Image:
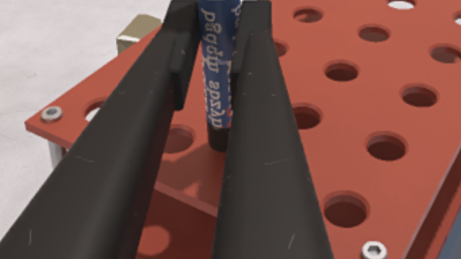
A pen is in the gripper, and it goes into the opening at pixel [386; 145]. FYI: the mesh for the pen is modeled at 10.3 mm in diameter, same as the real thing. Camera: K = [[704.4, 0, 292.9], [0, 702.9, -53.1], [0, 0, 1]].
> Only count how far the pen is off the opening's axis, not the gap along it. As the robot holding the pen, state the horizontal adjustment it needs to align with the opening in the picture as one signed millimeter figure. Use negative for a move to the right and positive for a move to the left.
-43.9 mm
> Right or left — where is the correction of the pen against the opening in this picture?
Right
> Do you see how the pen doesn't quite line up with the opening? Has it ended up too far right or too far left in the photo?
It's ended up too far left.
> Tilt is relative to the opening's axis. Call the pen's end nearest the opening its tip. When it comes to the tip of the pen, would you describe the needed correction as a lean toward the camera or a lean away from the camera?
Toward
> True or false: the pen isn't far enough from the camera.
True
